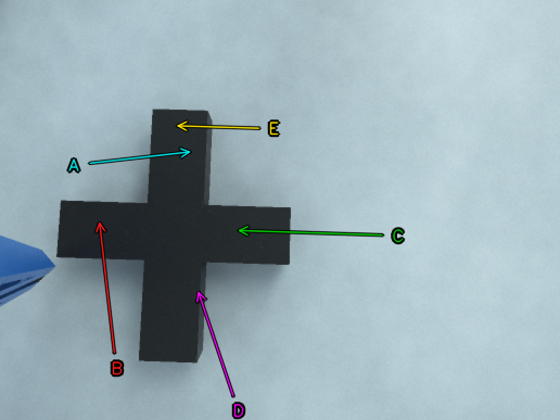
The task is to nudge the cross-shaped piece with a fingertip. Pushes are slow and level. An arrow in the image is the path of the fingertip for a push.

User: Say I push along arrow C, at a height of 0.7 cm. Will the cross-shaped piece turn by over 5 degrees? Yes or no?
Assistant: No
